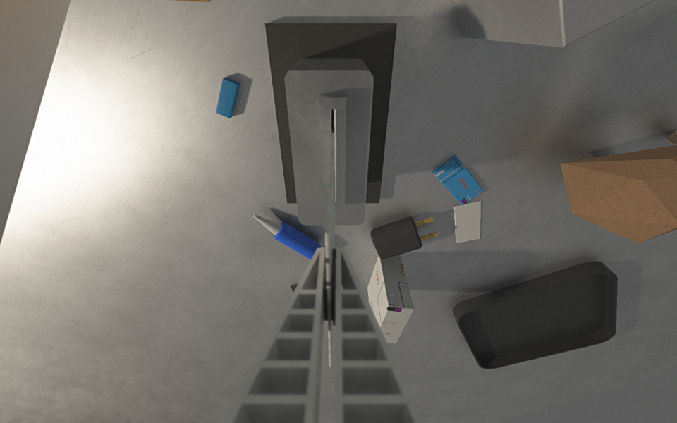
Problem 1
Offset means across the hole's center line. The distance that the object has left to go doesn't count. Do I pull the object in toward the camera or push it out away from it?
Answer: Pull it in toward the camera, 8 mm.
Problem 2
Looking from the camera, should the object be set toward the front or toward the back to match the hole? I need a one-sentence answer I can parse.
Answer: It should be set toward the front.
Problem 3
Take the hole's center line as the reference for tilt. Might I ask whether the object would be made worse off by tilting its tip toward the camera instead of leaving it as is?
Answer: No
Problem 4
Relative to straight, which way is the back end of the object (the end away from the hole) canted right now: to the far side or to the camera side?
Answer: Camera side
